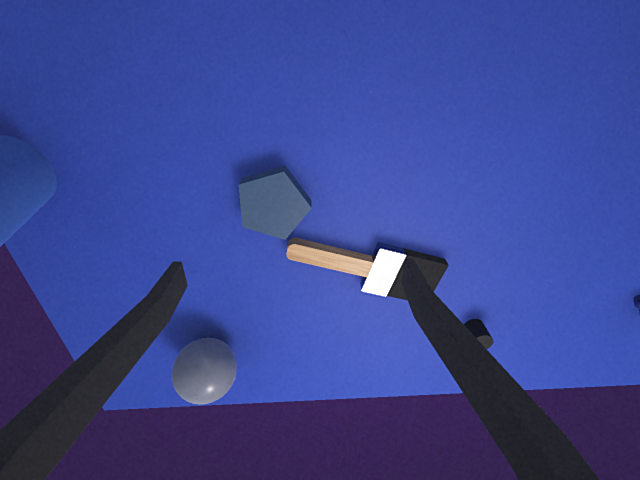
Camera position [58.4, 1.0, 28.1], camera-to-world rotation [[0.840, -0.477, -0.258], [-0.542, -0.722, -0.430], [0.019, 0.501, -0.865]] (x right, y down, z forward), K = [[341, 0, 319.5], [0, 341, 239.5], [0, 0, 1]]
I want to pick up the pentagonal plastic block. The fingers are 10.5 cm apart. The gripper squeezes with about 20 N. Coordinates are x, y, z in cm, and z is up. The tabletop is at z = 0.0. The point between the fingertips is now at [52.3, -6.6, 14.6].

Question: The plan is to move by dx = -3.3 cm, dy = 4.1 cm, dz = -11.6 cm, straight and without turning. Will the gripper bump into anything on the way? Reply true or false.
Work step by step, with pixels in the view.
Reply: Path of the gripper's tip: [294, 272] to [233, 165]
Height above the table: 14.6 cm to 3.0 cm
Nothing is in the way.
Answer: false
